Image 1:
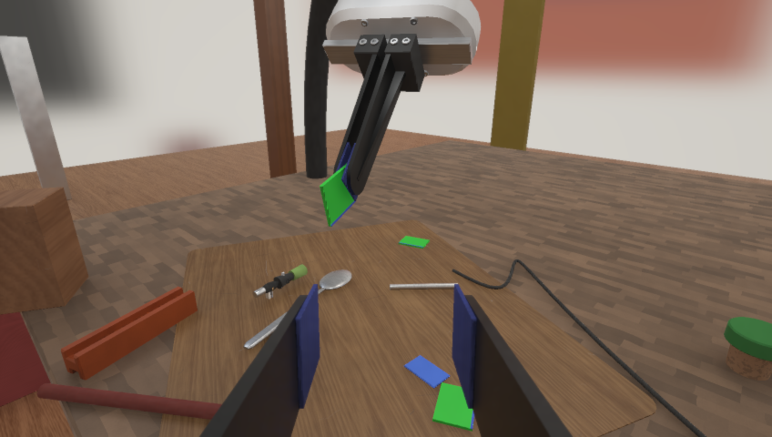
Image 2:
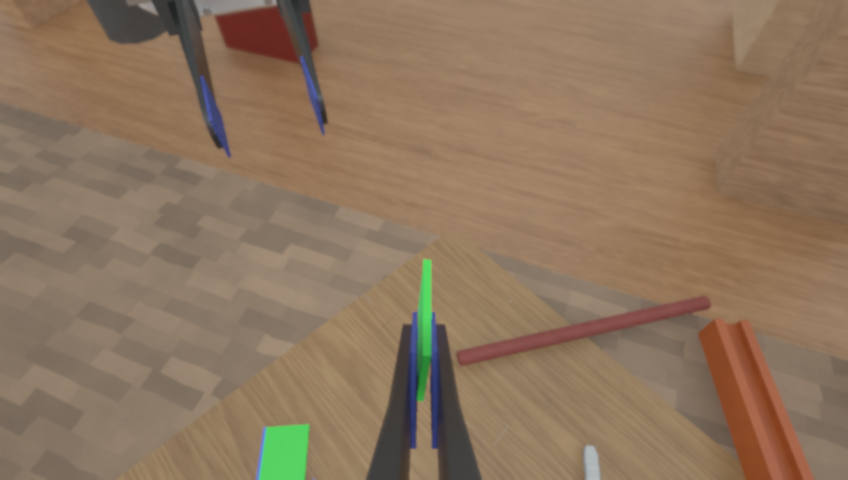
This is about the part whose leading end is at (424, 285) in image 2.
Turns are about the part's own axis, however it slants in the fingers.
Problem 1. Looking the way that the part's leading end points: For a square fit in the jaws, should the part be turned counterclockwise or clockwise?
counterclockwise
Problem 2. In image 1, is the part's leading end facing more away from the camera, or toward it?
toward
